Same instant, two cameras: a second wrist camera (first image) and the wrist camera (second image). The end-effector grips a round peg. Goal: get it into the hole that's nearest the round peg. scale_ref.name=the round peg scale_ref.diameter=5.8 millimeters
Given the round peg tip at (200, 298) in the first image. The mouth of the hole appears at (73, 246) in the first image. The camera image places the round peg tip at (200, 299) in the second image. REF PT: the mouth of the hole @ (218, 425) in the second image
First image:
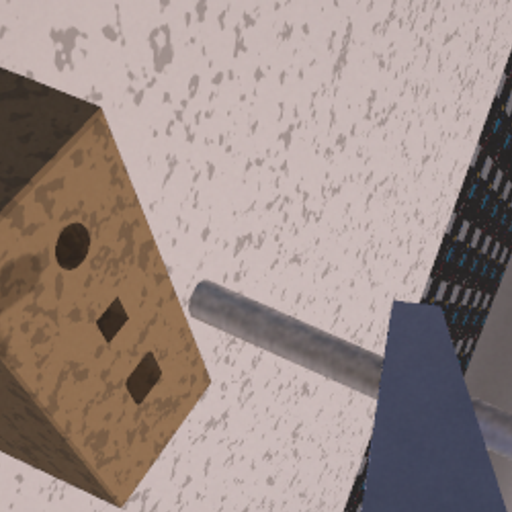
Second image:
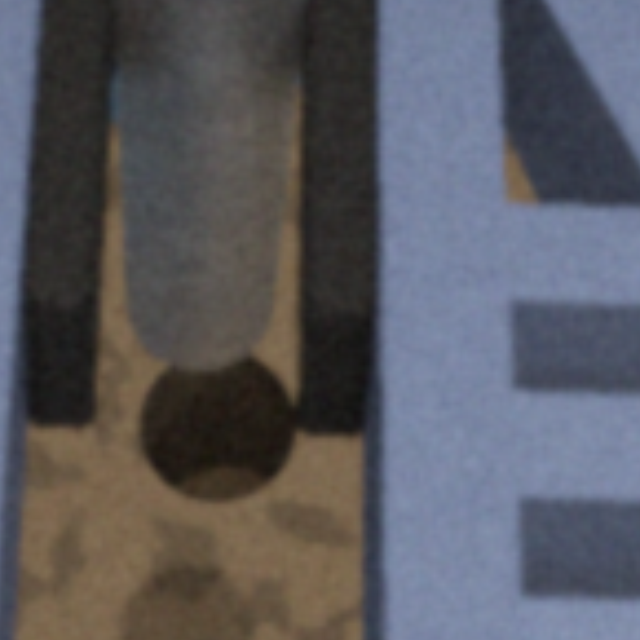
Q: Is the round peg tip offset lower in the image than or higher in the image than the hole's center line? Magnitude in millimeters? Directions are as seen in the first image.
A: 0 mm
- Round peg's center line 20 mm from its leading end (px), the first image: (325, 354)
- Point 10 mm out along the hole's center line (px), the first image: (131, 271)
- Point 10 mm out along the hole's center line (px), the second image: (213, 372)

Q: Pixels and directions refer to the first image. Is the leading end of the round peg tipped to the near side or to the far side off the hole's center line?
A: Near side

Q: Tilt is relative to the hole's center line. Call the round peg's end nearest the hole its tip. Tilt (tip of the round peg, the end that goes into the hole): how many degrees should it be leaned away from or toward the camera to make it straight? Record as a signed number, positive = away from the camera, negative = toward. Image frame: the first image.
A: 2°
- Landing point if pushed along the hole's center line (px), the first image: (73, 244)
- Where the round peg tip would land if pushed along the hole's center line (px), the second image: (211, 422)
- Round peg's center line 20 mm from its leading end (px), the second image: (205, 141)

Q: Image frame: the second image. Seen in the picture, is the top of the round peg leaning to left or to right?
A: right

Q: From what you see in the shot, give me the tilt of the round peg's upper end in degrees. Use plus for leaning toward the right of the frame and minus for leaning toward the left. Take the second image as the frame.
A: 2°

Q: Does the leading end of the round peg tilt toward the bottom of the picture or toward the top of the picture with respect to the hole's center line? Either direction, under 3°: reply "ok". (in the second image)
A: ok
